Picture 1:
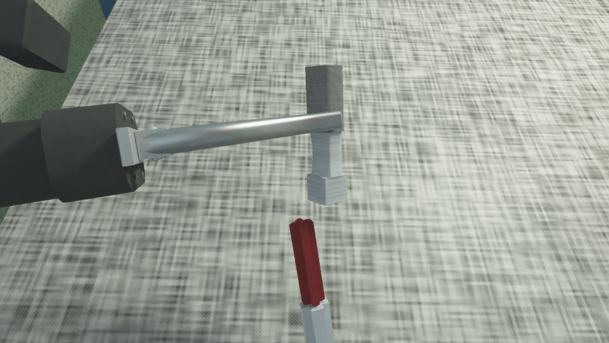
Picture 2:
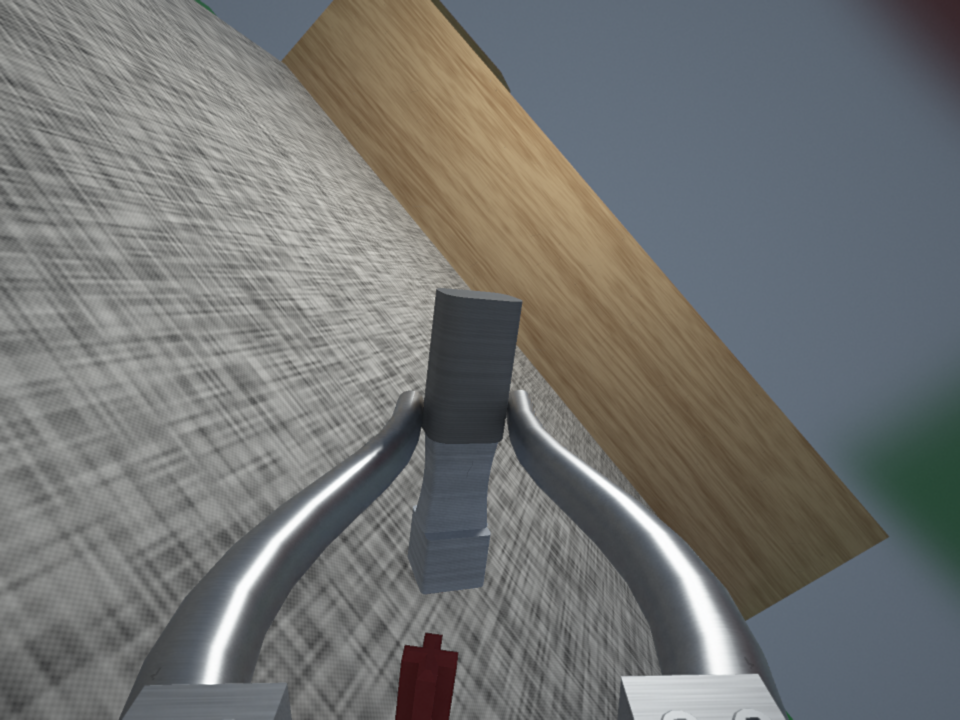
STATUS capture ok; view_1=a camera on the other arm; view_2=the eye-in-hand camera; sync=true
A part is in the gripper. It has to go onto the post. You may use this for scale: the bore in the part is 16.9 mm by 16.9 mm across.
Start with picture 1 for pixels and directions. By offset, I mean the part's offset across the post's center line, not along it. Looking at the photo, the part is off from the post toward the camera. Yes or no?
No
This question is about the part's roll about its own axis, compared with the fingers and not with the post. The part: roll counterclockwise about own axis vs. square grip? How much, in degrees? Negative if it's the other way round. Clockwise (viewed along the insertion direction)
19
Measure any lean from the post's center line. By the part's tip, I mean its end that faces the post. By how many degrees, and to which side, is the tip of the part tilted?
6° to the left
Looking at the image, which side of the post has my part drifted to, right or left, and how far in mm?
Right, 21 mm
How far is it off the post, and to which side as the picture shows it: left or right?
21 mm to the right
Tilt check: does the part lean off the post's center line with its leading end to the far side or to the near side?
Near side
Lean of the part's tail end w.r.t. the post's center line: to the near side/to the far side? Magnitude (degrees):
Far side, 2 deg
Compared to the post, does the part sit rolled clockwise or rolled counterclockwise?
Counterclockwise
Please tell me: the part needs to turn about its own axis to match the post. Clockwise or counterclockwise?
Clockwise
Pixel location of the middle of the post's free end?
(300, 220)
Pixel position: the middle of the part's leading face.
(327, 200)
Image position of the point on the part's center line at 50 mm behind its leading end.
(325, 128)
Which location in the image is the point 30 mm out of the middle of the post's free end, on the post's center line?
(294, 179)
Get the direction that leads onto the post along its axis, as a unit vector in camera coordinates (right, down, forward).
[0.15, 0.96, 0.23]
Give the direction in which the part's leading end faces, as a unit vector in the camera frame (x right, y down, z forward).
[0.04, 0.98, 0.20]
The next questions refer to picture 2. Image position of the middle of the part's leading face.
(444, 570)
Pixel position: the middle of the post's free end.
(430, 651)
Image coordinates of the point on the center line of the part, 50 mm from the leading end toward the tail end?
(462, 427)
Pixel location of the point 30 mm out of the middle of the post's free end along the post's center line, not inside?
(441, 569)
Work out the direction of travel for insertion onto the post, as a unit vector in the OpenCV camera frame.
[-0.13, 0.94, 0.32]
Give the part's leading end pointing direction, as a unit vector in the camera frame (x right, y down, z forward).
[-0.13, 0.97, 0.21]
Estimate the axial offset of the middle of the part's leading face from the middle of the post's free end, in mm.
11 mm
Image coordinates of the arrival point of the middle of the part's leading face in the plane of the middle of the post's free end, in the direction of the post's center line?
(440, 597)
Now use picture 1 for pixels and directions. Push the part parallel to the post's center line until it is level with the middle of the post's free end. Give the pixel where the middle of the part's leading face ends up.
(329, 214)
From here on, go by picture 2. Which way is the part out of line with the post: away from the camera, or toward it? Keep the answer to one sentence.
It is out of line away from the camera.
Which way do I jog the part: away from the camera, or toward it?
toward
